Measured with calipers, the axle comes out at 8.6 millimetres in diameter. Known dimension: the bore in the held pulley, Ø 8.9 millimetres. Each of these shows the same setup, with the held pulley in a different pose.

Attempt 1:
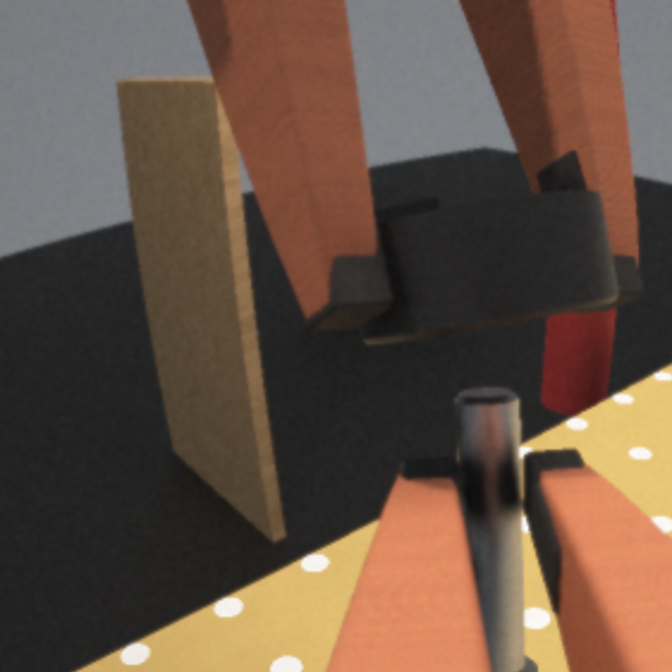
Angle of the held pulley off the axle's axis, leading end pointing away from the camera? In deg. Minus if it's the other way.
-3
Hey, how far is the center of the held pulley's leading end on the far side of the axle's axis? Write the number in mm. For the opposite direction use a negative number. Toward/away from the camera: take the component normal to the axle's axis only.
4.0
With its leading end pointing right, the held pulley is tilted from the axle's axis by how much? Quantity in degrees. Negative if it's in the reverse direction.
8
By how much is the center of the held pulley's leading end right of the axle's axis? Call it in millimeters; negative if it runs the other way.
1.1
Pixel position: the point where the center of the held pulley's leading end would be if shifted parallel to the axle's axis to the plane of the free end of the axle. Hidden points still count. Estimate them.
[493, 386]
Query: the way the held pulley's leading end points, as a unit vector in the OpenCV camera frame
[0.18, 0.97, 0.15]

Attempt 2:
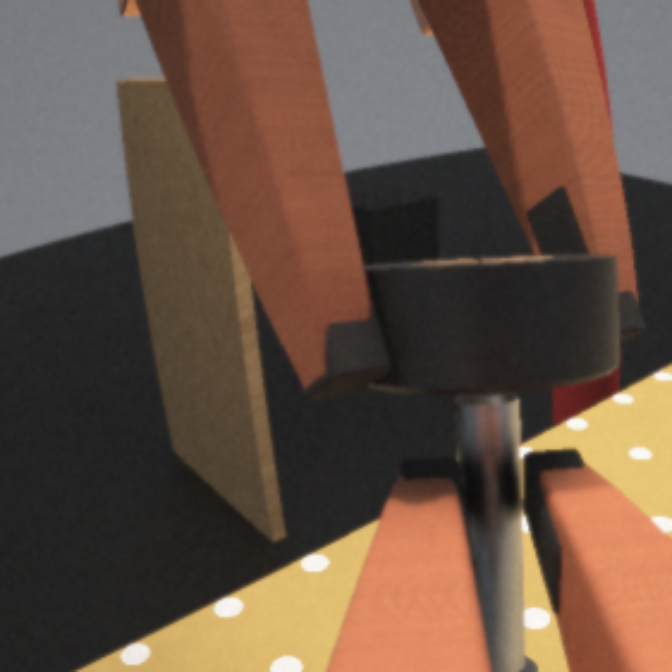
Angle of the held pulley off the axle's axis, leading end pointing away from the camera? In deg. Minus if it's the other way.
0
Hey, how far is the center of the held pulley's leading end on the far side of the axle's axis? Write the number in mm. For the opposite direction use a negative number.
0.0
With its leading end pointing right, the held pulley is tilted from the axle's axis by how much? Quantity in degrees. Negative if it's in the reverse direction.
0
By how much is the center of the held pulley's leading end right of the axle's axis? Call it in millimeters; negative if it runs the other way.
0.0
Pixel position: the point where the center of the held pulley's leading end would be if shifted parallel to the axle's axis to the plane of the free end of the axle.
[486, 392]
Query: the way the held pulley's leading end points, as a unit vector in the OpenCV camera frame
[0.05, 0.97, 0.22]
